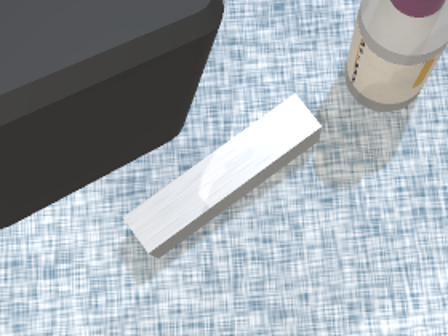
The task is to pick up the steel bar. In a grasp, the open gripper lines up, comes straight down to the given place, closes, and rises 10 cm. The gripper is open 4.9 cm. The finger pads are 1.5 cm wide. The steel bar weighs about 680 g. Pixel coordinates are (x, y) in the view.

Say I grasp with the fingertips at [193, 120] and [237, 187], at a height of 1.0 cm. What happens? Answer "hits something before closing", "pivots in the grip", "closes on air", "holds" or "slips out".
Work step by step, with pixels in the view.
Way in: a finger hits the steel bar at [227, 188].
Answer: hits something before closing
